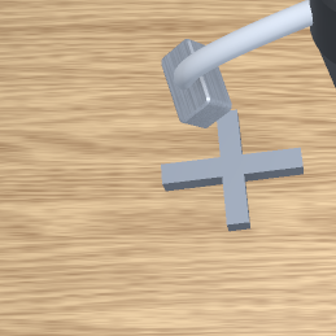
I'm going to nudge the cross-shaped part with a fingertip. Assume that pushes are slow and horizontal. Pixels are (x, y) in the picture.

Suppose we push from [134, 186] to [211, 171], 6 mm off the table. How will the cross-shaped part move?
It slides along with almost no turn.
